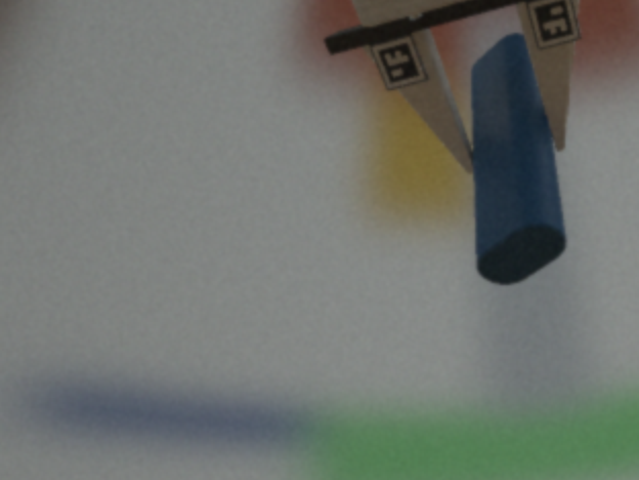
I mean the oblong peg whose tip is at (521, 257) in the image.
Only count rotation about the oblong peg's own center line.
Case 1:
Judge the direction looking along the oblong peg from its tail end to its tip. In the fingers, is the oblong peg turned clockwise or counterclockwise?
clockwise
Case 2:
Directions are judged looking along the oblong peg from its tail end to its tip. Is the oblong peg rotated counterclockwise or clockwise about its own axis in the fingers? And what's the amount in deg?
26° clockwise
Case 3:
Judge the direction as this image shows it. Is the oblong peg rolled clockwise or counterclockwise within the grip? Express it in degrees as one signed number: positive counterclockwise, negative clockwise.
+26
